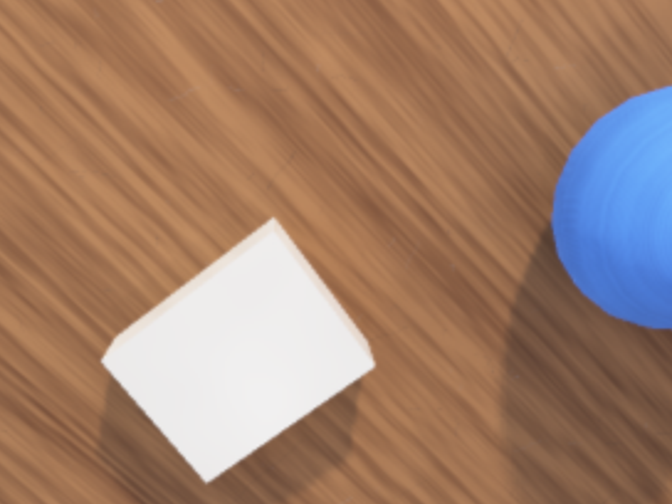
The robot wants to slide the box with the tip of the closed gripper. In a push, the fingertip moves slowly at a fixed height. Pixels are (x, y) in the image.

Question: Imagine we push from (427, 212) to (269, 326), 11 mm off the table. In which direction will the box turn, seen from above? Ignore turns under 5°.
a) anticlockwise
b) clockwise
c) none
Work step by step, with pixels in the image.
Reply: In the image, it goes mostly left.
The center of mass is at (240, 351).
The push's line passes through the center of mass.
Pushing left, through the center of mass, slides it with almost no turn.
Answer: c
